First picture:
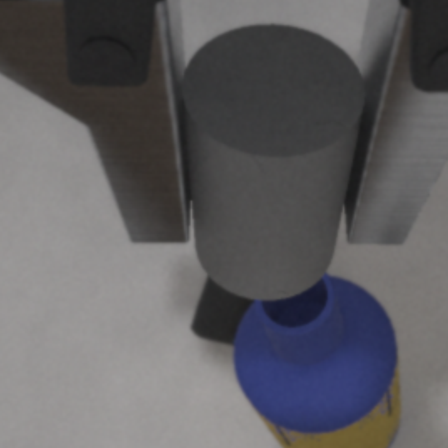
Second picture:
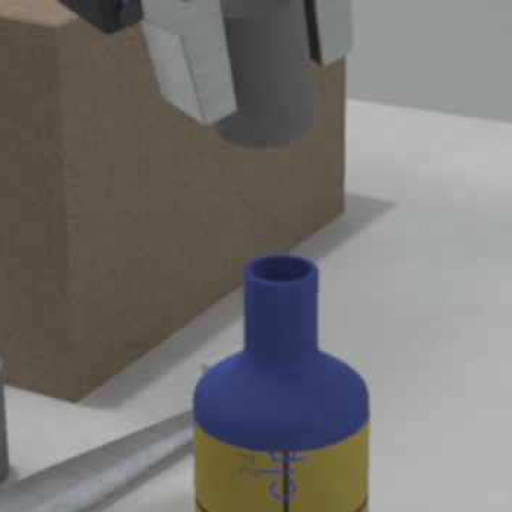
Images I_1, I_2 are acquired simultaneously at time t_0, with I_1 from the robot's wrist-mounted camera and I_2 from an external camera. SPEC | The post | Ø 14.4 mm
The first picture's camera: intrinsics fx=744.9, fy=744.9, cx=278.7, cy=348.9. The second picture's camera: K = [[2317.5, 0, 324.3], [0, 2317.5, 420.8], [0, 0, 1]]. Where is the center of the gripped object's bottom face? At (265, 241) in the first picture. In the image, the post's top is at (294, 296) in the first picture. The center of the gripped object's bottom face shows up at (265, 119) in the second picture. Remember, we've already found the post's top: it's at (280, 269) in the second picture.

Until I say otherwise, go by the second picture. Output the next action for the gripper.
Swing the gripped object's rear end 6 deg to the right and 13 deg away from the viewer, pivoting on its lower end. Shift the gripped object 2.7 mm to the right and 3.7 mm toward the viewer. Then slide it straight on.
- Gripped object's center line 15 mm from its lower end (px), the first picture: (269, 167)
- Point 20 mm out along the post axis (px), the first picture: (274, 241)
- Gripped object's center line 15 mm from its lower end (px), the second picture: (255, 50)
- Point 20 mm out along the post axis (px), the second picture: (280, 170)
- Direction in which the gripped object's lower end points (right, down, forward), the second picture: [0.10, 0.75, 0.65]
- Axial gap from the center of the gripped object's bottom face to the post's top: 28.6 mm
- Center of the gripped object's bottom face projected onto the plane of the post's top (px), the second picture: (266, 261)
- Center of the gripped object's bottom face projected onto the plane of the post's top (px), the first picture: (295, 320)
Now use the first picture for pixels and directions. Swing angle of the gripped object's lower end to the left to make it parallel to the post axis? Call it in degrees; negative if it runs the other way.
-14
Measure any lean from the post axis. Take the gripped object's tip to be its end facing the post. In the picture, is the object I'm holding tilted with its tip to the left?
Yes
